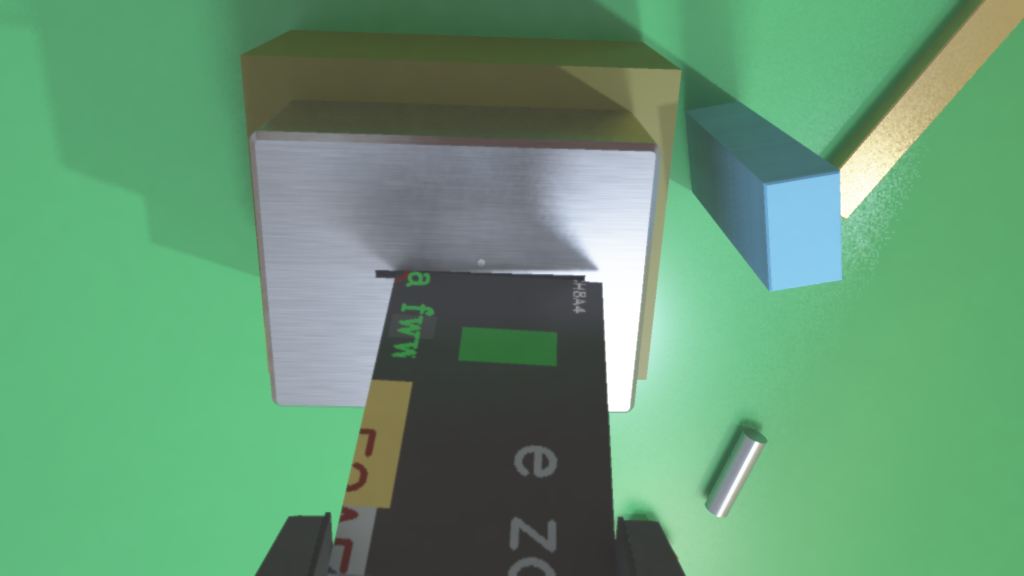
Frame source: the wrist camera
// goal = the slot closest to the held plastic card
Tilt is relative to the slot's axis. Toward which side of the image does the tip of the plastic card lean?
Right
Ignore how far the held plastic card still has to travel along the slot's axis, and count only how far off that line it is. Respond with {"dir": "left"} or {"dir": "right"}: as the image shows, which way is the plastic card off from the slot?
{"dir": "right"}
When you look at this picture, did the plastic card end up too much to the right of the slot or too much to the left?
right
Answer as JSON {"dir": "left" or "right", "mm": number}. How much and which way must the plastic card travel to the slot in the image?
{"dir": "left", "mm": 4.9}
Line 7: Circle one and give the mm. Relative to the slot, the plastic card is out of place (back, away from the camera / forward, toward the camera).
Forward, toward the camera, 0.6 mm
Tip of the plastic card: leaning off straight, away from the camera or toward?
Toward
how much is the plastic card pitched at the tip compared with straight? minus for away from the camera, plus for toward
+19.3°
